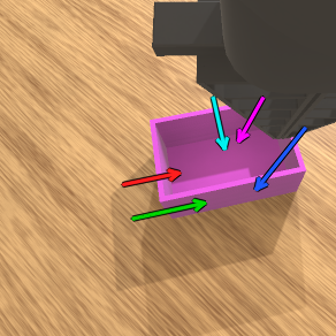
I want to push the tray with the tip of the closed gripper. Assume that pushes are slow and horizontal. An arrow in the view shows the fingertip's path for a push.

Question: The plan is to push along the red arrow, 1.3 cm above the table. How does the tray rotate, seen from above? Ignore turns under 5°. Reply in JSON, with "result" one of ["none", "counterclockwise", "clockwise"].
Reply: {"result": "none"}
